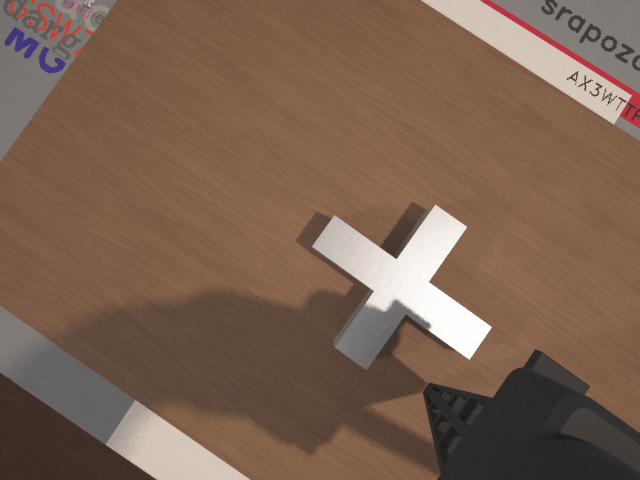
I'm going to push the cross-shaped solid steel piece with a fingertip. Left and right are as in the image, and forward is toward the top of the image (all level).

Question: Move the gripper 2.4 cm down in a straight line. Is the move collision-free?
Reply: No
